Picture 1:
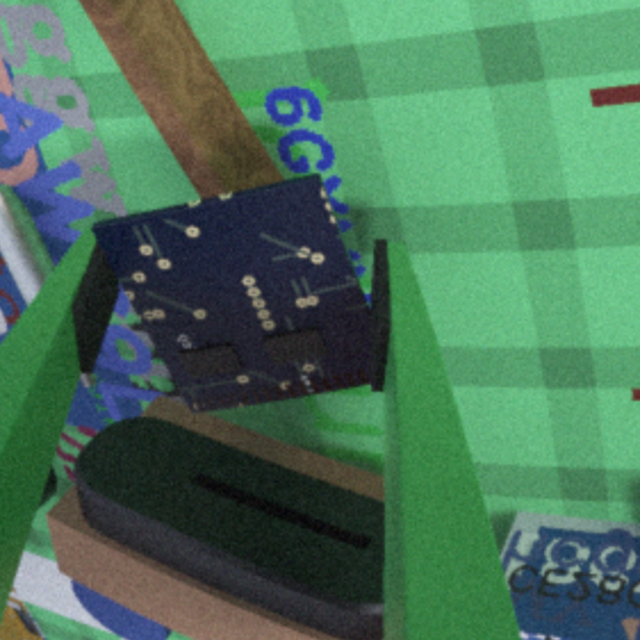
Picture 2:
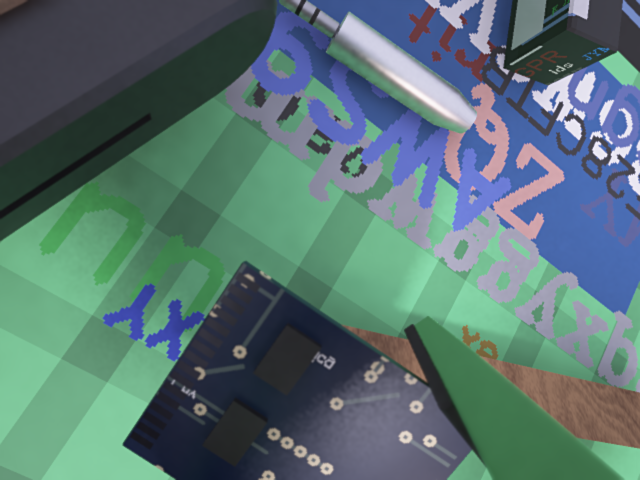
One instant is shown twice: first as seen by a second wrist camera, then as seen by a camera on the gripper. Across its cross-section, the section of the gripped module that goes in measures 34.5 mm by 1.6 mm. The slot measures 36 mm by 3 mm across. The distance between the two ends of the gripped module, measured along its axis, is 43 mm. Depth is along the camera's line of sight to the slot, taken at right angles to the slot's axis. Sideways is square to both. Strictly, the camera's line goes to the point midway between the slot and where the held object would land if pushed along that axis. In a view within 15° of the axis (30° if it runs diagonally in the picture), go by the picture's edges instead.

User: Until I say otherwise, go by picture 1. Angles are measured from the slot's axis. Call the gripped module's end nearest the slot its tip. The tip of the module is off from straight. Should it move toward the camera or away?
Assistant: toward

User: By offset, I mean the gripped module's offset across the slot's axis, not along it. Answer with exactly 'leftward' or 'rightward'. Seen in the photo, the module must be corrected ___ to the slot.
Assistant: leftward

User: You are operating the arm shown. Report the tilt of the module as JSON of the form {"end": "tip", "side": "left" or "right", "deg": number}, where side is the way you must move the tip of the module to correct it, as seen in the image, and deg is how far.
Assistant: {"end": "tip", "side": "left", "deg": 18}

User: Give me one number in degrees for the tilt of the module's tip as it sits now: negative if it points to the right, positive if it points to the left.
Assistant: -18°

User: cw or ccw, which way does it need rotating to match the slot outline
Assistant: cw

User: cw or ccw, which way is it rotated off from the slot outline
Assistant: ccw

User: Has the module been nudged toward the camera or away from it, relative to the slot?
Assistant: Away from it

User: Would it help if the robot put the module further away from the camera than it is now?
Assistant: No
